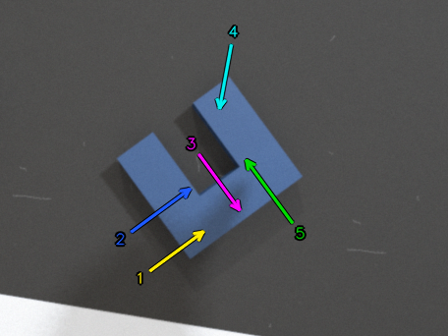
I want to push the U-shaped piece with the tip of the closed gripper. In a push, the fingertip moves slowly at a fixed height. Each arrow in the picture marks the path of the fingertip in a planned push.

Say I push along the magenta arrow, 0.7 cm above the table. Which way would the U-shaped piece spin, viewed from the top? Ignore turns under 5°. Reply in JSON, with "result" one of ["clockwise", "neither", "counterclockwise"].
{"result": "neither"}
